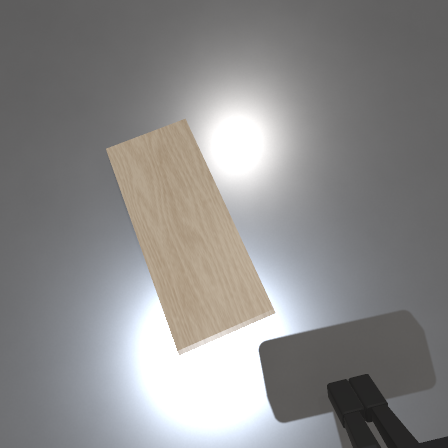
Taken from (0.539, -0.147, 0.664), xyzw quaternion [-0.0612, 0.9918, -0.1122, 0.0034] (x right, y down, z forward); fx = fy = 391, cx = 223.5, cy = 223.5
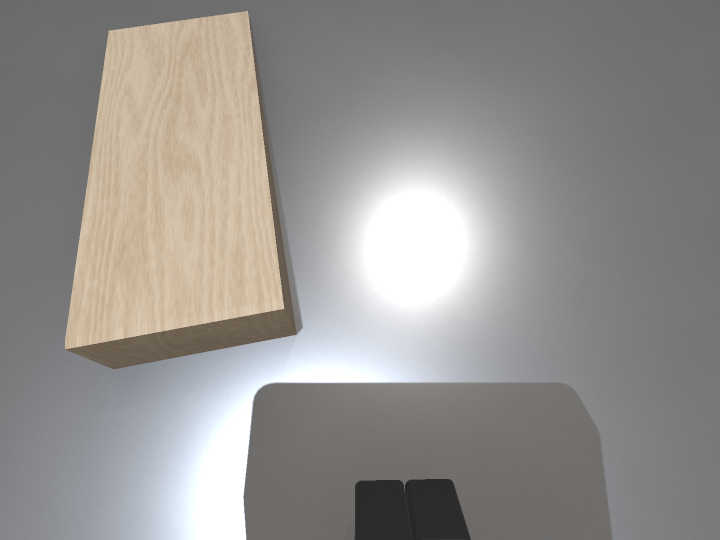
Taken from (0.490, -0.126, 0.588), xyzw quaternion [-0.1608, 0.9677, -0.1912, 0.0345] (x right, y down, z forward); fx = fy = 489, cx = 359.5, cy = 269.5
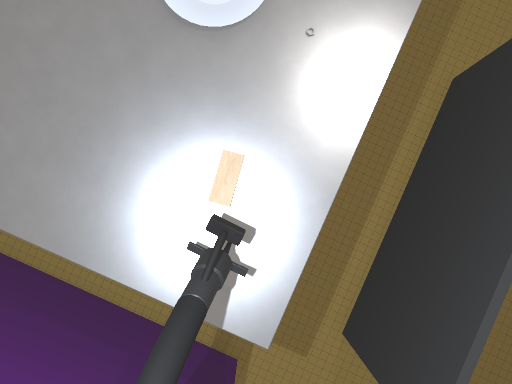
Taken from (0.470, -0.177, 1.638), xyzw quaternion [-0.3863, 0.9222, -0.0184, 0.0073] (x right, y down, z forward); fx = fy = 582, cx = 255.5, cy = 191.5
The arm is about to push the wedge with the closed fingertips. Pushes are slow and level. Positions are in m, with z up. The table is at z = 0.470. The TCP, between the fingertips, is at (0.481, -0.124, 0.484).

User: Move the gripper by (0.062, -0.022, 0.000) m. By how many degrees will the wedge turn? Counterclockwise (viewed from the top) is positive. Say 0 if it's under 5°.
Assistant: -11

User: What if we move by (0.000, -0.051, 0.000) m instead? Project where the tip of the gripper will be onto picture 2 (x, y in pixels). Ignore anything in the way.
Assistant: (469, 266)

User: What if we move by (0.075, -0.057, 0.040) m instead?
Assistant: (112, 26)
